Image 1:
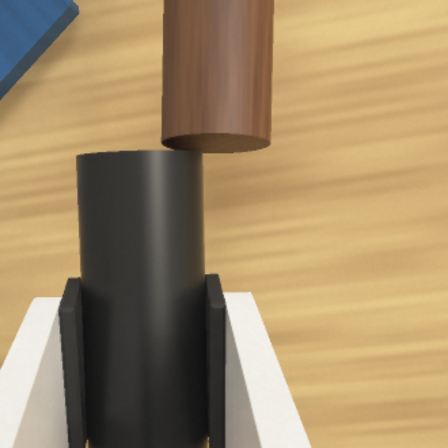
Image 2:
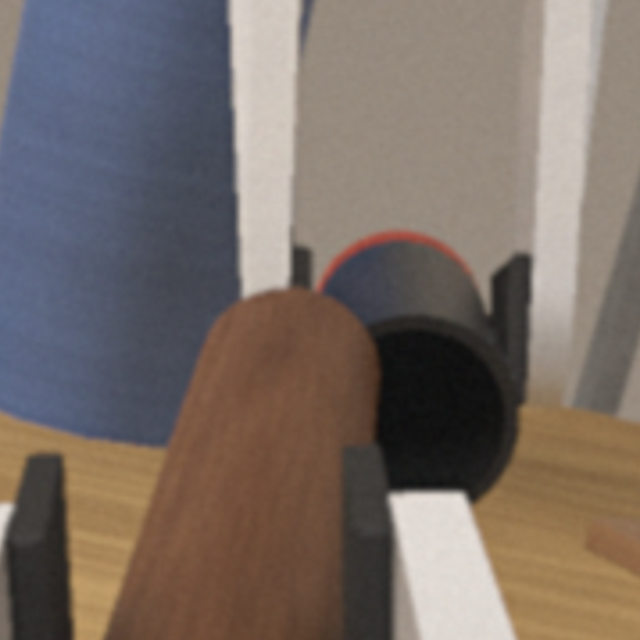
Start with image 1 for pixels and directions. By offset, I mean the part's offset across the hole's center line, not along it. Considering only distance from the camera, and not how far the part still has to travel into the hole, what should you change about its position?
Move it farther from the camera
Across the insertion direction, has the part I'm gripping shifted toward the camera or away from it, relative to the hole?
It has shifted toward the camera.
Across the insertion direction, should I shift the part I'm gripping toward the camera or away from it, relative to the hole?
I should shift it away from the camera.
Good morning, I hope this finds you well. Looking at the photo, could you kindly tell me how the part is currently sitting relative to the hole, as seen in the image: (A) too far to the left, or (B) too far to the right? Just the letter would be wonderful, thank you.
B
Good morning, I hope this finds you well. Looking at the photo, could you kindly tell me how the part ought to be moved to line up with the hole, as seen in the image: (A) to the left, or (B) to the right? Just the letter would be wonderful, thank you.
A
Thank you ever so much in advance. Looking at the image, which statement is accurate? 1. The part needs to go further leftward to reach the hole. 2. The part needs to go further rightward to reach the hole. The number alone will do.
1
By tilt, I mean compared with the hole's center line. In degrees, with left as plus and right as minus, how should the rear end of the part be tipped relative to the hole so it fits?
+2°
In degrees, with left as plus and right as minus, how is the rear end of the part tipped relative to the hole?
-2°
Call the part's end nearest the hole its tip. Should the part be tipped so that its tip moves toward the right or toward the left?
Its tip should move toward the right.
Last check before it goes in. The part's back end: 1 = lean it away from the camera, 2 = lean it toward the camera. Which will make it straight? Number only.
2
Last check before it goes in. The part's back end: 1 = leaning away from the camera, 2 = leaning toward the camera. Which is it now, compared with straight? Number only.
1
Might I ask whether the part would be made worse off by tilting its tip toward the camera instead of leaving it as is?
Yes
